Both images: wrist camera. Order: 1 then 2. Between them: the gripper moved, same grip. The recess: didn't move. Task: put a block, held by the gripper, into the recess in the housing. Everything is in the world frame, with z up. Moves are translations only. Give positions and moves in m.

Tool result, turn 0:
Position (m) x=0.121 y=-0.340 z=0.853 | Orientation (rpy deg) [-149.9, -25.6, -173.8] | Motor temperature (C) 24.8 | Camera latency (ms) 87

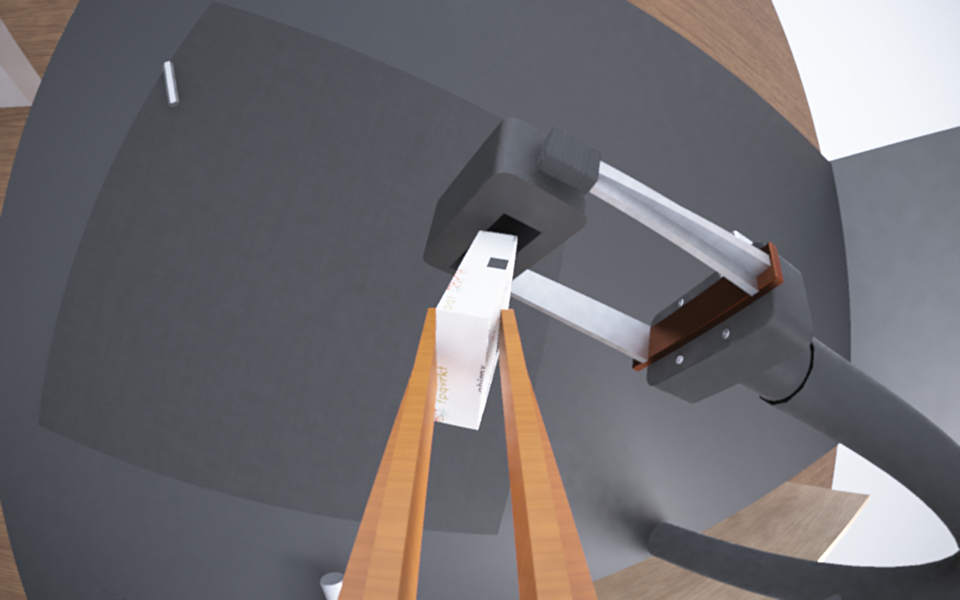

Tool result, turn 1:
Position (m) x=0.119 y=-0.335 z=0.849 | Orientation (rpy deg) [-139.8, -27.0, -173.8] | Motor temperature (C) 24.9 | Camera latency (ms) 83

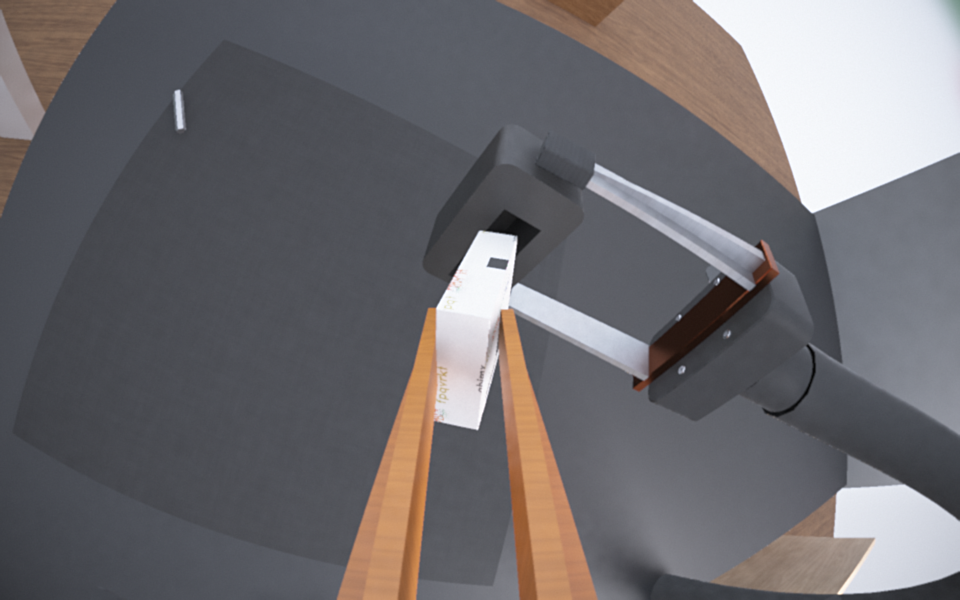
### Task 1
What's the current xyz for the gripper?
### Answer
x=0.119 y=-0.335 z=0.849
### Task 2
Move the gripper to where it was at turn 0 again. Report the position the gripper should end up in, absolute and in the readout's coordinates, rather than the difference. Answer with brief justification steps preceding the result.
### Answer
Now at x=0.119 y=-0.335 z=0.849
Move by x=0.002 y=-0.005 z=0.004
x: 0.119 + 0.002 = 0.121
y: -0.335 - 0.005 = -0.340
z: 0.849 + 0.004 = 0.853
So: x=0.121 y=-0.340 z=0.853
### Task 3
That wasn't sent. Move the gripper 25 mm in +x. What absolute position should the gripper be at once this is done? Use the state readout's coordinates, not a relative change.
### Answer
x=0.144 y=-0.335 z=0.849
